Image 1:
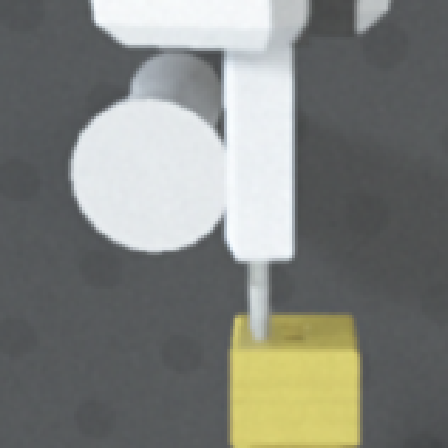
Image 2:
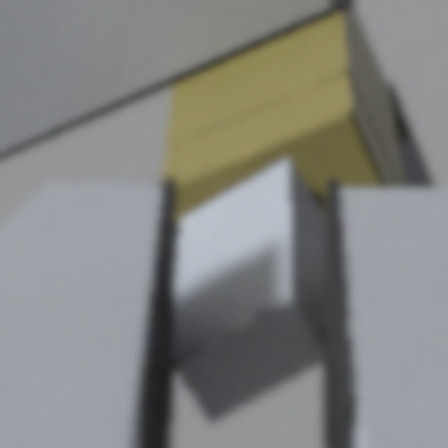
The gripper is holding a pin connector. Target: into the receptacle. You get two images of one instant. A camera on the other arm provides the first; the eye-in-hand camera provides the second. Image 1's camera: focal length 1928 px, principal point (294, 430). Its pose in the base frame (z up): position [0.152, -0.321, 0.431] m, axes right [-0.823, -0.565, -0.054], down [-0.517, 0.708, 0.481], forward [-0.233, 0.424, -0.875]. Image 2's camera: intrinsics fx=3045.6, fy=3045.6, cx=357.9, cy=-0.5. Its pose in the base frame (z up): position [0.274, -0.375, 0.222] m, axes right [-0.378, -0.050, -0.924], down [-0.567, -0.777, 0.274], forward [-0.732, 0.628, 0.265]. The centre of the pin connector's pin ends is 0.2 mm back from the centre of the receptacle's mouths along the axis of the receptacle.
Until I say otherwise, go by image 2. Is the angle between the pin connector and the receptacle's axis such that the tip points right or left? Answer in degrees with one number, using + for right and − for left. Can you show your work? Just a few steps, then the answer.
Tip at (253, 183)
30 mm back along its center line: (251, 341)
If it were straight, that would be at (251, 341)
The difference has a component of 0.0 px left
At about 17.53 px/mm, that's 0.0 / 17.53 = 0.0 mm
Its tail end leans asin(0.0 / 30) = 0° that way
Answer: 0
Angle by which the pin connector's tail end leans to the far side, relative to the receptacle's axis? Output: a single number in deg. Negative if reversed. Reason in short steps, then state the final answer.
Tip at (253, 183)
30 mm back along its center line: (251, 341)
If it were straight, that would be at (251, 341)
The difference has a component of 0.0 px to the near side
At about 16.53 px/mm, that's 0.0 / 16.53 = 0.0 mm
Its tail end leans asin(0.0 / 30) = 0° that way
Answer: 0
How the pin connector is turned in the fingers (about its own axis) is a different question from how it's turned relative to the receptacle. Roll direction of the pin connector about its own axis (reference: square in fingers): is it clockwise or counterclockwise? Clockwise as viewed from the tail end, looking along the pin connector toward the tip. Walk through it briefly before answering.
Across its tip, its midline runs from (222, 201) to (284, 166)
Square in the fingers, that would run from (217, 183) to (289, 184)
So it's rolled about 31° counterclockwise
Answer: Counterclockwise
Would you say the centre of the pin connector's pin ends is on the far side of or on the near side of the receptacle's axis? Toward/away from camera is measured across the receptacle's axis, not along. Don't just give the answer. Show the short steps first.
Image 2: tip at (253, 183), receptacle at (286, 215)
Image 1: tip at (259, 333), receptacle at (294, 331)
Let g be the gap along the axis, d the offset away from image 2's camera, and s the offset to the right in image 2
s ≈ -2.2 mm
In image 2 it looks -2.2 mm out along the axis: 0.31 g + 0.95 d + 0.02 s = -2.2
In image 1 it looks -0.1 mm out along the axis: 0.97 g - 0.09 d + 0.21 s = -0.1
Solving: g = 0.2 mm, d = -2.3 mm
Answer: Near side
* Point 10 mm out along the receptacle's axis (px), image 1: (294, 214)
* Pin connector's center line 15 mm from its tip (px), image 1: (258, 153)
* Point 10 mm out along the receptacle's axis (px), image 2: (287, 264)
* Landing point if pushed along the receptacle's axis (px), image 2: (253, 183)
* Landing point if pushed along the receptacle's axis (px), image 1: (259, 335)
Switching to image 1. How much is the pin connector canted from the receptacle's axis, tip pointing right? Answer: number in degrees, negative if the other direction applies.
0
